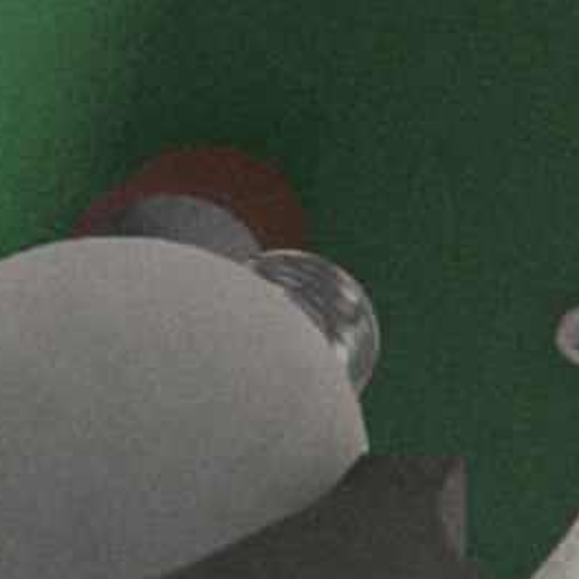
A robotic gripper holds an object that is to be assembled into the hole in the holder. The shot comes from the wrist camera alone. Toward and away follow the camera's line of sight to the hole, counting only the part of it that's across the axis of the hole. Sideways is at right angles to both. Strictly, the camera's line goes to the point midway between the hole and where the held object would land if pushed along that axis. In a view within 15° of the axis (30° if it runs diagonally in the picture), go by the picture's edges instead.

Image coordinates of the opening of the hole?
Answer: (174, 282)
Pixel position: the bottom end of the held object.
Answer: (293, 332)
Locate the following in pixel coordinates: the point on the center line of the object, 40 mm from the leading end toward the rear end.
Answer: (33, 545)
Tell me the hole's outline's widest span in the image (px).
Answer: 191 px
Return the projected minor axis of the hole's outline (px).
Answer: 171 px
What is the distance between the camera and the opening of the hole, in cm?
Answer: 13.4 cm
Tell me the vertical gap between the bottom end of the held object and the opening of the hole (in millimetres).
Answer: 15.6 mm
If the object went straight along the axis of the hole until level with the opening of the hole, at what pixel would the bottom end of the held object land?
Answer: (314, 284)
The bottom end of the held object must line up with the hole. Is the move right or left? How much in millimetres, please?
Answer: Left, 10.1 mm
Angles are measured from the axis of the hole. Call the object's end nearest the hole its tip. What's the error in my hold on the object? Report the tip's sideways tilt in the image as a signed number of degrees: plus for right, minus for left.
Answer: 10°
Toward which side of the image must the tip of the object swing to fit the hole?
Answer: Left
